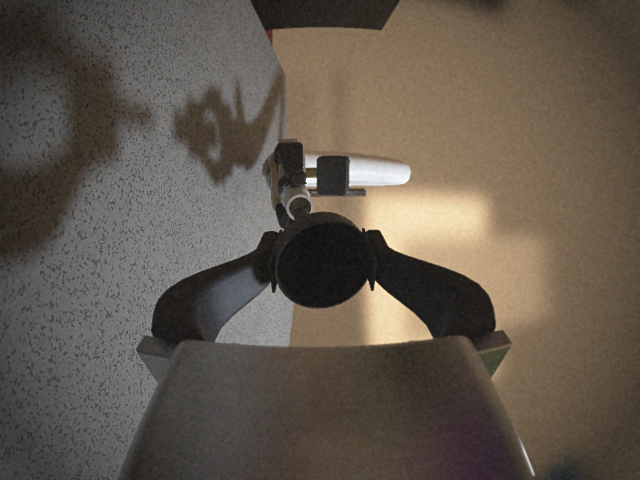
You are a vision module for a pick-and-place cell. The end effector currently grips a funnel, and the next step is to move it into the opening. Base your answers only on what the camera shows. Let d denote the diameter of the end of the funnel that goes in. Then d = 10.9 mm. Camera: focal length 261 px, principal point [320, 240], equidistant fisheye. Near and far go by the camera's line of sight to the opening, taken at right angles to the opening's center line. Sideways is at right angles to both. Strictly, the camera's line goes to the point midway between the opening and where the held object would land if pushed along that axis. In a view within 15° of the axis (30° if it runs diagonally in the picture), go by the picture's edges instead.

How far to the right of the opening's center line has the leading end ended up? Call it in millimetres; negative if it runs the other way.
-1
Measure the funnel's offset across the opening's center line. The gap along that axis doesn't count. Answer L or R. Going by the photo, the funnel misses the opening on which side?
L
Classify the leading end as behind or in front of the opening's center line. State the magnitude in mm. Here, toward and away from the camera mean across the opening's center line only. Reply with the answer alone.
In front, 5 mm
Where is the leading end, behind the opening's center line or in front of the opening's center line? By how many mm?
In front, 5 mm
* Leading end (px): [300, 214]
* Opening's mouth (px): [300, 207]
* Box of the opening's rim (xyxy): [289, 197, 311, 218]
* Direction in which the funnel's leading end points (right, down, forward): [-0.21, -0.40, 0.89]
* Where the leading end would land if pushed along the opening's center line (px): [295, 202]
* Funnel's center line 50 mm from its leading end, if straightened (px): [317, 252]
